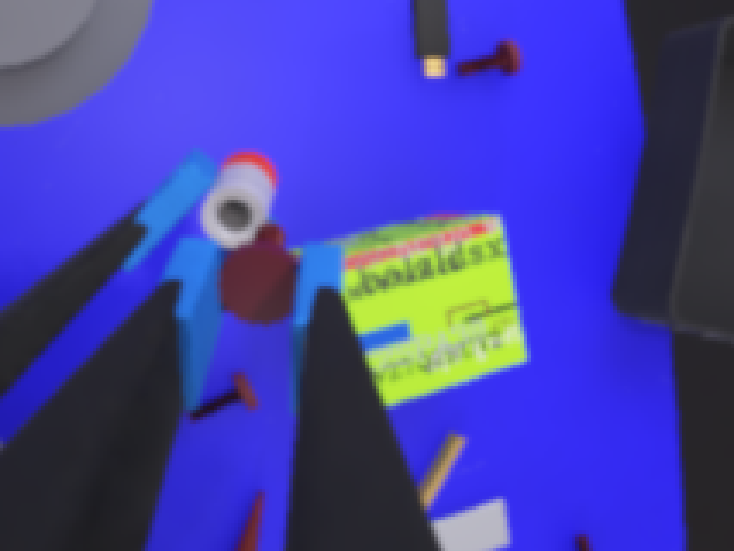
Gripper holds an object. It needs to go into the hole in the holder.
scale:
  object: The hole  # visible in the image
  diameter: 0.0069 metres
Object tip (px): (270, 236)
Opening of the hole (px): (233, 218)
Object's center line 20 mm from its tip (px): (261, 278)
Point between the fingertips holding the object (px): (260, 284)
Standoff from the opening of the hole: 0.4 mm
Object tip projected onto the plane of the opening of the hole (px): (271, 235)
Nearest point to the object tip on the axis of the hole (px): (233, 219)
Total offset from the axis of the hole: 7.9 mm
